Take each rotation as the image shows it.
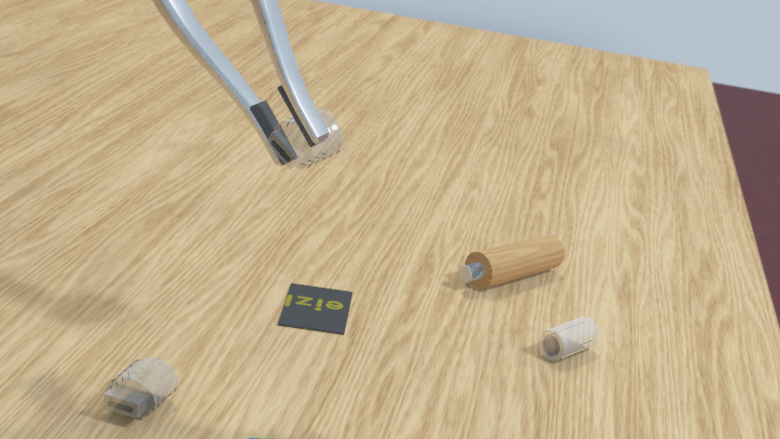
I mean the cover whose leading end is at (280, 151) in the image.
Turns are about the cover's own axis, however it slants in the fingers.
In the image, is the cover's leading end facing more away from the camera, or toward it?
Toward
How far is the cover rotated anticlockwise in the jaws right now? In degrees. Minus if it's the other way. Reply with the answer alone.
+18
